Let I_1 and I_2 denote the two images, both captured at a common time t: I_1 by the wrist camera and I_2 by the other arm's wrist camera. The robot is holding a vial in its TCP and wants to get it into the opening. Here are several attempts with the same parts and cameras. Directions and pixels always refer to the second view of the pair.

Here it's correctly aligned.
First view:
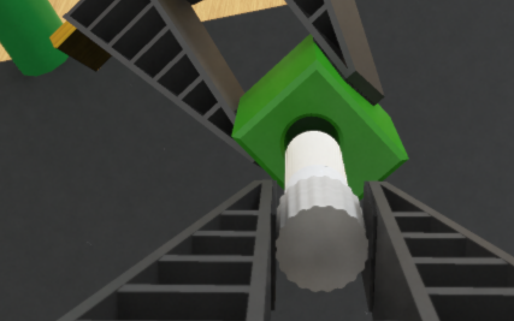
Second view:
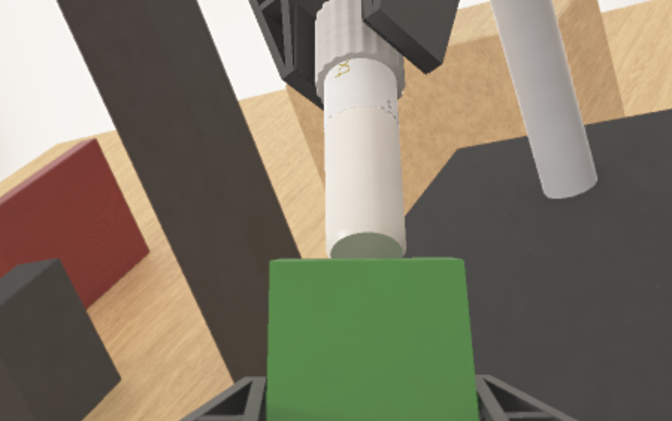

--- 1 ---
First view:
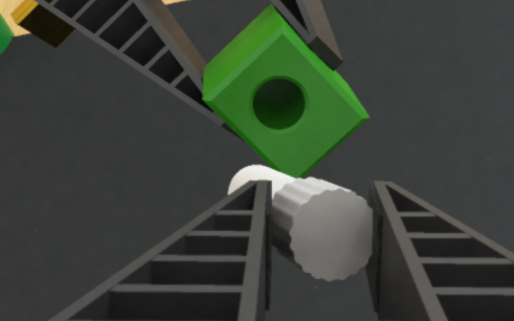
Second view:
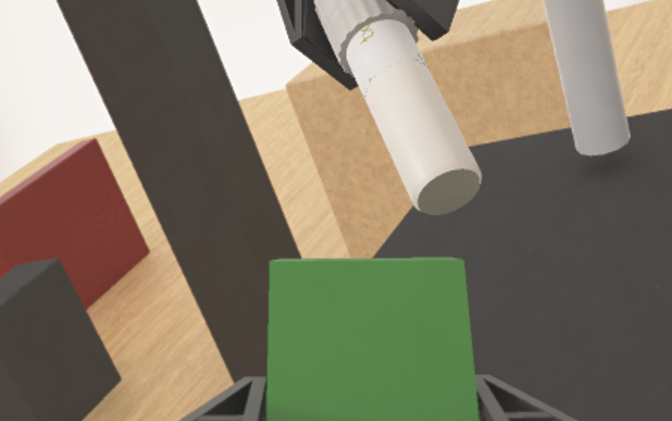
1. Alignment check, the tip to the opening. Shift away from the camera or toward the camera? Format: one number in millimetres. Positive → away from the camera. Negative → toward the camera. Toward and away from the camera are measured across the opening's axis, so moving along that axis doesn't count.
-6
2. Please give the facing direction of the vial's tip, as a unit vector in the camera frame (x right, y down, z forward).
[0.31, 0.81, -0.49]

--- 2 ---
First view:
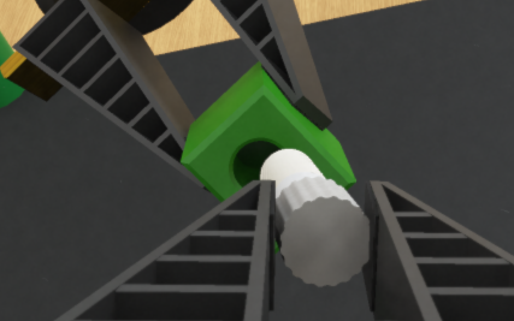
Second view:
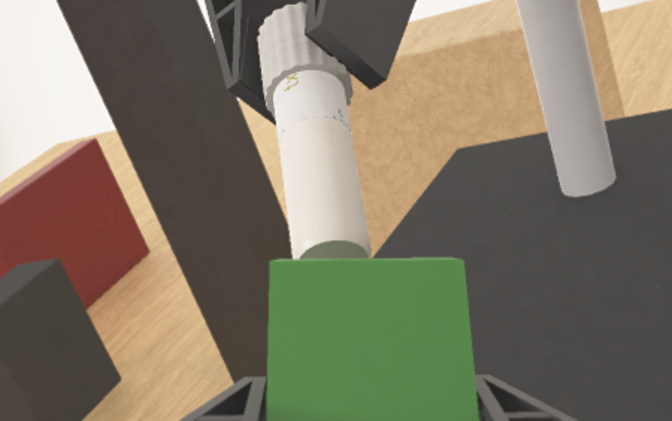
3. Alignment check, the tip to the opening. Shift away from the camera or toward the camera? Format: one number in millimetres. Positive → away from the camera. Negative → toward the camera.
-3
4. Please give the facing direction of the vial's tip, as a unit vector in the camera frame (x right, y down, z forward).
[0.13, 0.85, -0.52]

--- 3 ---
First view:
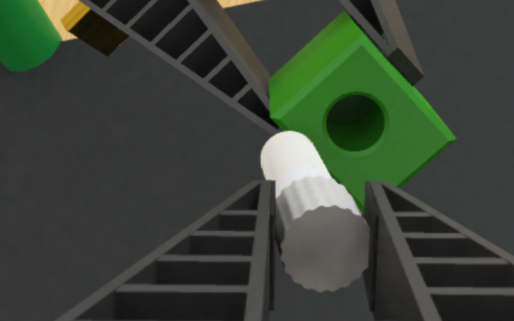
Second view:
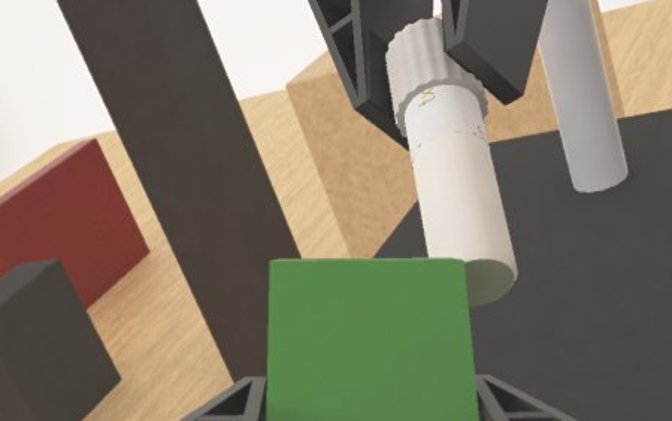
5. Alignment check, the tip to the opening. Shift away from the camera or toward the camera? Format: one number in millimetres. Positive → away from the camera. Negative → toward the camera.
3
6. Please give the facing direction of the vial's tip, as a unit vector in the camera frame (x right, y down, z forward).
[0.09, 0.82, -0.57]
